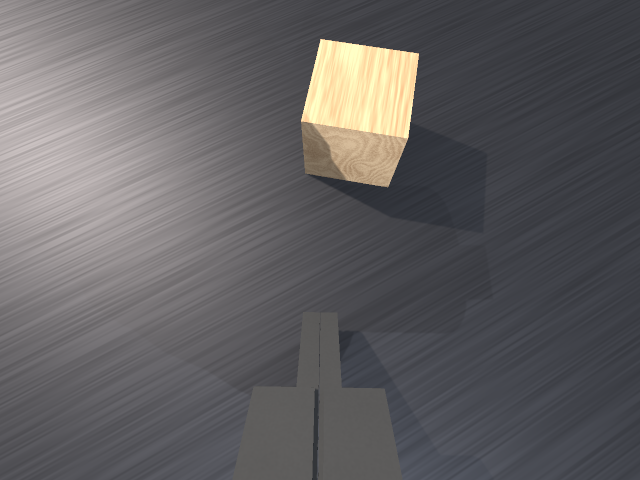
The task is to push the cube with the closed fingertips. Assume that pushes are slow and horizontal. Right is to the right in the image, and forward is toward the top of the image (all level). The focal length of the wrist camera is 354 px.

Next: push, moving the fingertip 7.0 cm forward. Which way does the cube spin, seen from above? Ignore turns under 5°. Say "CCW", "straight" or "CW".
CW

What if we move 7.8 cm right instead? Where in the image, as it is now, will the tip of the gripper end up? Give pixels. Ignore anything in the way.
(538, 321)

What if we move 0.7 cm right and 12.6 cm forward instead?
(334, 44)

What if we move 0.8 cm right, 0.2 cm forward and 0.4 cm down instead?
(342, 316)
